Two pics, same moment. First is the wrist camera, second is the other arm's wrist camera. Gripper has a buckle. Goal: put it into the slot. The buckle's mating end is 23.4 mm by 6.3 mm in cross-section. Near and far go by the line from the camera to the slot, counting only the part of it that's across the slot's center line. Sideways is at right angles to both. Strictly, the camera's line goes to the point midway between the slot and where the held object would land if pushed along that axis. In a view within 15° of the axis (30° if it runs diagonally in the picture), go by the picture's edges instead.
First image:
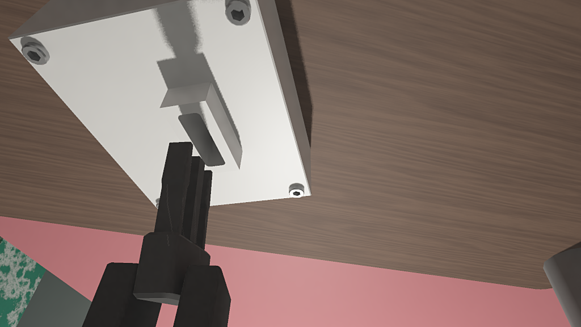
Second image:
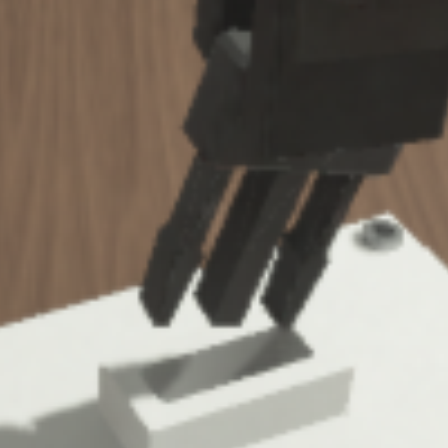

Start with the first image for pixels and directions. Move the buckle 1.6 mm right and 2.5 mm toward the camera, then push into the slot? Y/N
No. That move goes the wrong way. Tilt the buckle's back end 7 degrees left and 14 degrees toward the camera, pivoting on its leading end. Turn it 7 degrees counterclockwise, as seen from its back end. Move the buckle 1.6 mm right and 2.5 mm away from the camera. Then push it straight in.

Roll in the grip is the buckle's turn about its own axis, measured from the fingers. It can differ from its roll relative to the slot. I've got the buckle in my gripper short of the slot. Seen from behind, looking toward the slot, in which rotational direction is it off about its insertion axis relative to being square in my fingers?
Counter-clockwise

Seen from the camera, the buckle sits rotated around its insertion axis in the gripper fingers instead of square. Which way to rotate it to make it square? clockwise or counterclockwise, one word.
clockwise
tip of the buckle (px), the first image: [192, 159]
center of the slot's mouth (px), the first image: [203, 142]
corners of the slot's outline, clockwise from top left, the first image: [176, 115], [198, 112], [226, 164], [206, 167]
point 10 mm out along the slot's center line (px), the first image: [196, 164]
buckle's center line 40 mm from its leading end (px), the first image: [173, 299]
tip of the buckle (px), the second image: [215, 313]
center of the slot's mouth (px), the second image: [227, 362]
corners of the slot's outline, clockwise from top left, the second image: [136, 369], [288, 322], [317, 355], [161, 405]
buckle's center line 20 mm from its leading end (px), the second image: [268, 193]
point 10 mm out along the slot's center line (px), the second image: [234, 309]
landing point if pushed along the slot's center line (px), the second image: [208, 368]
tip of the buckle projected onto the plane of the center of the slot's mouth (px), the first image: [199, 135]

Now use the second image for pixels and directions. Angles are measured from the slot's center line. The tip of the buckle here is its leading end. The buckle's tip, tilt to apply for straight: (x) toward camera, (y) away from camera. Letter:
y

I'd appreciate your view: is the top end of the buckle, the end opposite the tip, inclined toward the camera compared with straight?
No
